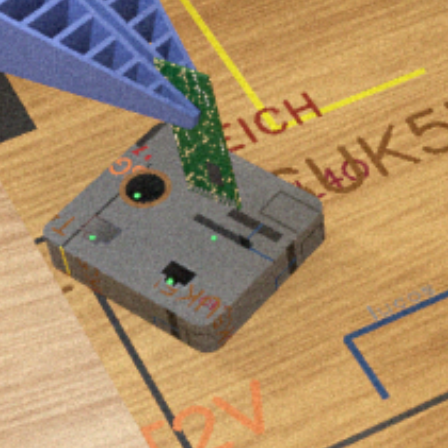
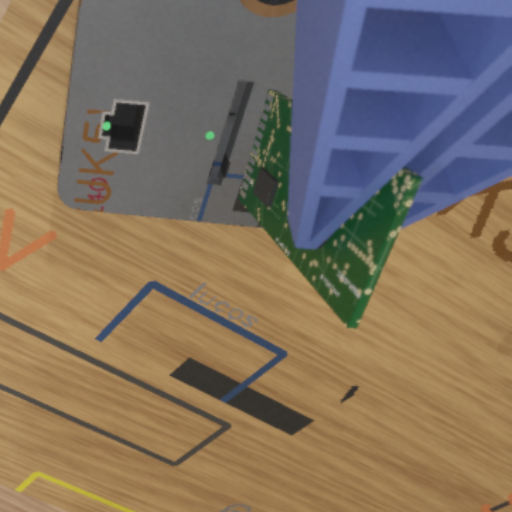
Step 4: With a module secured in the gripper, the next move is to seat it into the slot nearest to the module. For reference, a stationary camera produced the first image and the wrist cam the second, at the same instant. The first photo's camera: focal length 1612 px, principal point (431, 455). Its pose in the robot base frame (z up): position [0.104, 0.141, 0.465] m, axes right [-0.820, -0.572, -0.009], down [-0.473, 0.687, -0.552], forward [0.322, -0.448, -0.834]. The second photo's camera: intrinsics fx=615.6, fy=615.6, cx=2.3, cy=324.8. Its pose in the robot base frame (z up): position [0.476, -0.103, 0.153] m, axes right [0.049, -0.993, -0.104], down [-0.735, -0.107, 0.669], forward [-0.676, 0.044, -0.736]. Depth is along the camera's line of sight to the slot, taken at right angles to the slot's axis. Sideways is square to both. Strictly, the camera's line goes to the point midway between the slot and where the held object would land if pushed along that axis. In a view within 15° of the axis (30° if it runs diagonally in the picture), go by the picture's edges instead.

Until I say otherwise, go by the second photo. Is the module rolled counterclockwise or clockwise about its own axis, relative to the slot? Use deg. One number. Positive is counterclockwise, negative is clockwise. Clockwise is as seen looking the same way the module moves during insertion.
0
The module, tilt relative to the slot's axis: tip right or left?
Left
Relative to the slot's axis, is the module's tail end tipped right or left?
Right
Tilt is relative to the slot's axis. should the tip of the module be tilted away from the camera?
no
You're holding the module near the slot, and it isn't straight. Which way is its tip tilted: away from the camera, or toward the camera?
away
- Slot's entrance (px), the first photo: (222, 230)
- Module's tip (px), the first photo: (215, 199)
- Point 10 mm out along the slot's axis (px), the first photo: (219, 212)
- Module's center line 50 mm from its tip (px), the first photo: (186, 87)
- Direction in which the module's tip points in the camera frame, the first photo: [0.11, 0.68, 0.73]
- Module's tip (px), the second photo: (255, 146)
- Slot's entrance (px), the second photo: (229, 137)
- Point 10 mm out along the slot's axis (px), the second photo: (236, 155)
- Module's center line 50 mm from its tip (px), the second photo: (356, 235)
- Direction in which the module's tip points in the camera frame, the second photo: [0.02, -0.54, 0.84]
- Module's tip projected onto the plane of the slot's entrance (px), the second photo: (245, 123)
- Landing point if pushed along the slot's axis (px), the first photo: (219, 221)
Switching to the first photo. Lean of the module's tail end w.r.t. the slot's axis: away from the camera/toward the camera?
Away
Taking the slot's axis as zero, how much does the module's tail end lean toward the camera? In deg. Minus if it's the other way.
-10
